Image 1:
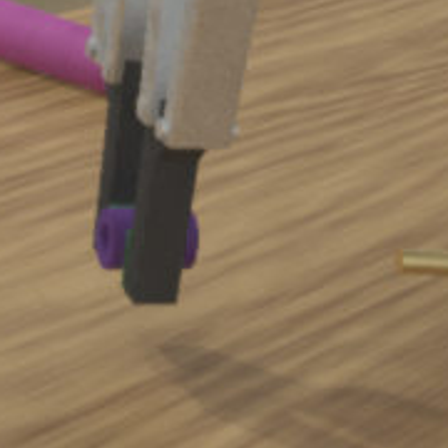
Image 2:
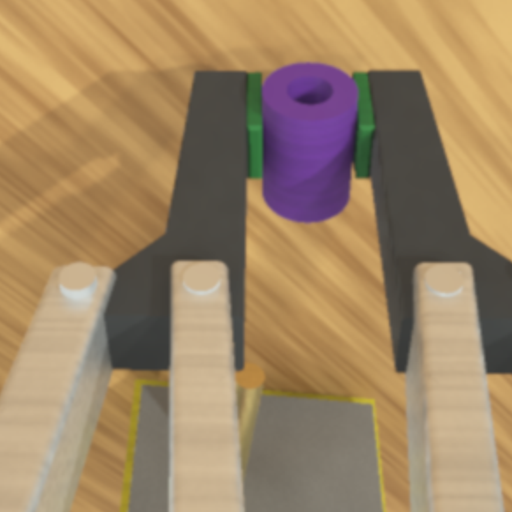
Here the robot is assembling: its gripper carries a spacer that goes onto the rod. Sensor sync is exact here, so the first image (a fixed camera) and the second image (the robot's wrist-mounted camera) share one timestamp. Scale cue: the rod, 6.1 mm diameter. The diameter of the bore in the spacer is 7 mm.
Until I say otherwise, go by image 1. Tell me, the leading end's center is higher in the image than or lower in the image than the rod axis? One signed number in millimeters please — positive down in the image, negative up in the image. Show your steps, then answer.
Leading end at (189, 239), rod at (399, 260)
Gap along the axis ≈ 51.7 mm
Pushed straight on, it lands at (396, 250)
Its miss has a component of 10.1 px up in the image
Scale that way ≈ 4.16 px/mm
Offset = 10.1 / 4.16 = 2.4 mm
So: -2.4
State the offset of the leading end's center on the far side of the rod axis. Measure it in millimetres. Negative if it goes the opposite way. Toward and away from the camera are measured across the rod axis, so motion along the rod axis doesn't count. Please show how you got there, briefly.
Image 1: leading end at (189, 239), rod at (399, 260)
Image 2: leading end at (305, 192), rod at (249, 375)
Let g be the gap along the axis, d the offset away from image 1's camera, and s the offset downward in image 1
s ≈ -2.4 mm
In image 1 it looks 50.0 mm out along the axis: 0.95 g + 0.31 d = 50.0
In image 2 it looks 3.7 mm across the axis (right is positive): 0.87 d - 0.49 s = 3.7
Solving: g = 51.7 mm, d = 2.9 mm
So: 2.9
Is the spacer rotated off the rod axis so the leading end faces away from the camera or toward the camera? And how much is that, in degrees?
6° away
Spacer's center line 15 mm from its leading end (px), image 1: (129, 238)
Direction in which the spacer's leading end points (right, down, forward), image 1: [0.93, 0.05, 0.36]
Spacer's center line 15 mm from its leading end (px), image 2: (308, 121)
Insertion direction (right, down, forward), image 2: [-0.09, 0.77, 0.63]
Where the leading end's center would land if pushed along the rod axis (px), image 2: (267, 382)
